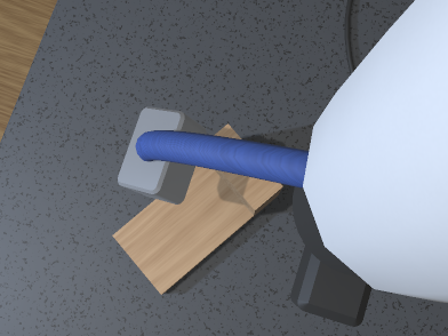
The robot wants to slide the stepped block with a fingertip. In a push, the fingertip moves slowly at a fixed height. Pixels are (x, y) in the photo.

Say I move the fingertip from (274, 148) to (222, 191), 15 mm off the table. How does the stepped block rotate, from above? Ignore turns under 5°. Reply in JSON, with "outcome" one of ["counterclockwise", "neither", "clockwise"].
{"outcome": "neither"}
